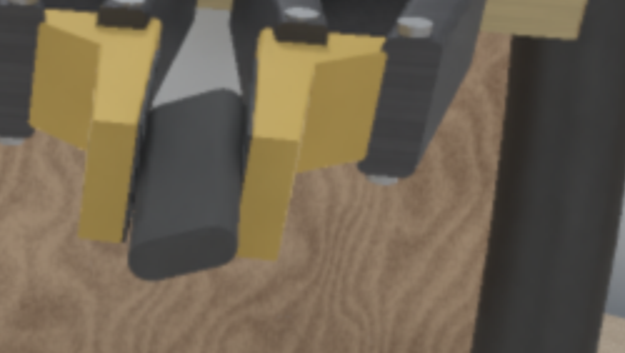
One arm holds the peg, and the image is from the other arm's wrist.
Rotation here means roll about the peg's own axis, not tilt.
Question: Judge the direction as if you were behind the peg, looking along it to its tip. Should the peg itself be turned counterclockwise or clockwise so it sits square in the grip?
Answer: Counterclockwise
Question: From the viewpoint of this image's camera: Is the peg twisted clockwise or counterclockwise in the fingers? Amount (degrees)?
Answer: Counterclockwise, 23°
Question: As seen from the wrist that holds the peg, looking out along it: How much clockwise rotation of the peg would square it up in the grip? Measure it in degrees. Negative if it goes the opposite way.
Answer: -23
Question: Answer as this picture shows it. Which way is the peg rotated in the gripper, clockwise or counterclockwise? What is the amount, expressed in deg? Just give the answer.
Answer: Counterclockwise, 23°
